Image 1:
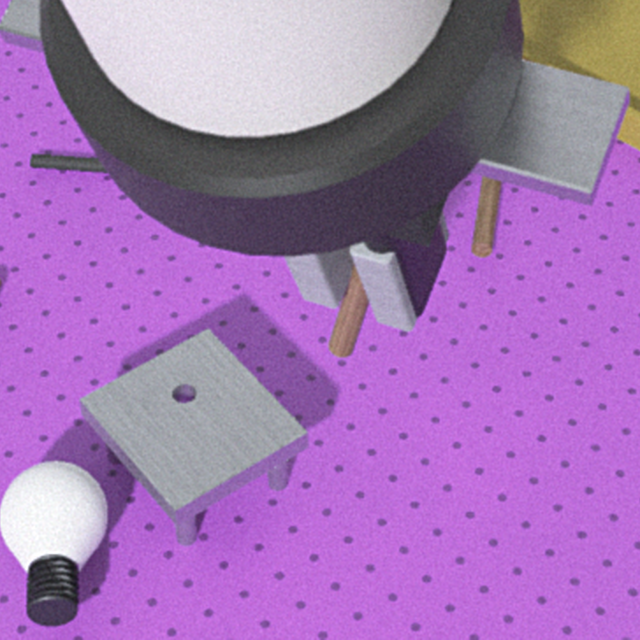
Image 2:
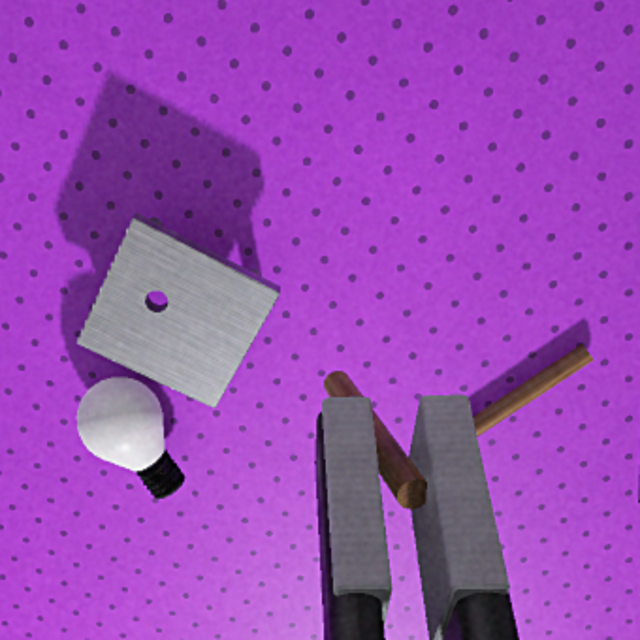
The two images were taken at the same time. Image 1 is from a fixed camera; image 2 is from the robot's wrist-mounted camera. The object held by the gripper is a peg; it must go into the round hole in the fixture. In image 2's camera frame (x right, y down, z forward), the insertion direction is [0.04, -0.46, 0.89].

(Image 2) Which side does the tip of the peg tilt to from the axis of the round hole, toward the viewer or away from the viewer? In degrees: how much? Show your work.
Tip at (336, 383)
30 mm back along its center line: (383, 450)
If it were straight, that would be at (349, 452)
The difference has a component of 3.5 px toward the viewer
At about 4.82 px/mm, that's 3.5 / 4.82 = 0.7 mm
Its rear end leans asin(0.7 / 30) = 1° that way, so its tip points away from the viewer
Answer: 1° away
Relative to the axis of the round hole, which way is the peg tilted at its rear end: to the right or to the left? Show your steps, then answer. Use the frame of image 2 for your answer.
Tip at (336, 383)
30 mm back along its center line: (383, 450)
If it were straight, that would be at (349, 452)
The difference has a component of 34.0 px to the right
At about 5.5 px/mm, that's 34.0 / 5.5 = 6.2 mm
Its rear end leans asin(6.2 / 30) = 12° that way, so its tip points to the left
Answer: right
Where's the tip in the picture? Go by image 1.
(341, 347)
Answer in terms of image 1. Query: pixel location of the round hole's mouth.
(184, 393)
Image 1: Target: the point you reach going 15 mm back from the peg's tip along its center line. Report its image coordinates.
(354, 305)
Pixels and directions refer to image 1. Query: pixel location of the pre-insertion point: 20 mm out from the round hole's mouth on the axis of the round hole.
(179, 338)
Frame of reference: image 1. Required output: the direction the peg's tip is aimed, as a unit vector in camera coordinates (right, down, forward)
[-0.18, 0.67, 0.72]
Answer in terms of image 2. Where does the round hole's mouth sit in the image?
(156, 301)
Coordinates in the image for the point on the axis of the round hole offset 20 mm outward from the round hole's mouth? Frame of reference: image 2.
(146, 329)
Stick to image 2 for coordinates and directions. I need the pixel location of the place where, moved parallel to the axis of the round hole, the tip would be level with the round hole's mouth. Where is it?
(324, 315)
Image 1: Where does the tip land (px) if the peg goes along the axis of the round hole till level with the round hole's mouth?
(341, 465)
